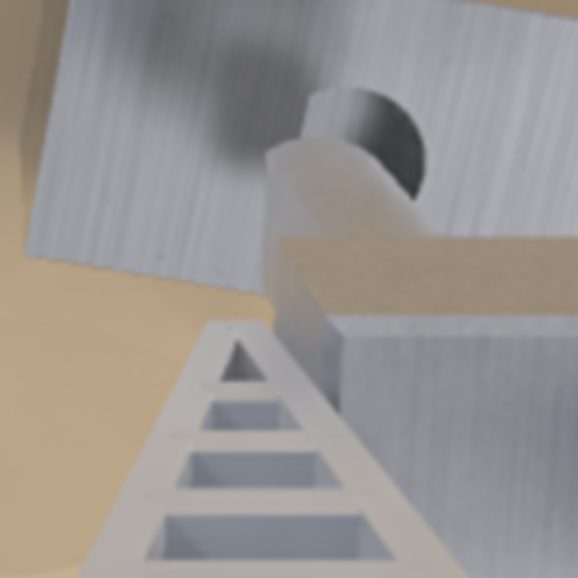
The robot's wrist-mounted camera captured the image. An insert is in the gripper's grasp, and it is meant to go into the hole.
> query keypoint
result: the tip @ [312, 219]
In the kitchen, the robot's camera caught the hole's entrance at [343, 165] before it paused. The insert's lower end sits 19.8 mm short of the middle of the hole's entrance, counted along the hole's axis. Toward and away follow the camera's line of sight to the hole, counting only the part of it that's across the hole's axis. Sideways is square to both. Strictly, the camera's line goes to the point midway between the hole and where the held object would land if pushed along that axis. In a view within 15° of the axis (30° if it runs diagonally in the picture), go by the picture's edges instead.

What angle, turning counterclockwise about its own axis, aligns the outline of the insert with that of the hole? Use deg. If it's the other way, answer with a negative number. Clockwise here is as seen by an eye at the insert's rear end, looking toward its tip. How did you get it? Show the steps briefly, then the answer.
Across its tip, its midline runs from [245, 219] to [380, 219]
Matched to the hole, that would run from [246, 209] to [378, 229]
So it's rolled about 9° counterclockwise
Final answer: -9

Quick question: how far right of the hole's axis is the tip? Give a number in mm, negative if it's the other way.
-5.4

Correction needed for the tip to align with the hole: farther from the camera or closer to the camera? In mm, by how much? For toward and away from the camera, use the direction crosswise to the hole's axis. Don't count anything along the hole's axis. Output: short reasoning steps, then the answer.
Tip at [312, 219], hole at [343, 165]
Gap along the axis ≈ 19.8 mm
Pushed straight in, it lands at [279, 156]
Its miss has a component of 38.3 px closer to the camera
Scale that way ≈ 8.94 px/mm
Offset = 38.3 / 8.94 = 4.3 mm
Final answer: 4.3 mm farther

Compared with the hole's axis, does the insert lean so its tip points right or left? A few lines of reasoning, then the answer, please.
Tip at [312, 219]
50 mm back along its center line: [478, 461]
If it were straight, that would be at [445, 471]
The difference has a component of 34.1 px right
At about 15.09 px/mm, that's 34.1 / 15.09 = 2.3 mm
Its rear end leans asin(2.3 / 50) = 3° that way, so its tip points left
Final answer: left
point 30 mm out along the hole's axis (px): [409, 268]
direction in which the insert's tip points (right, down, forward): [0.00, -0.21, 0.98]
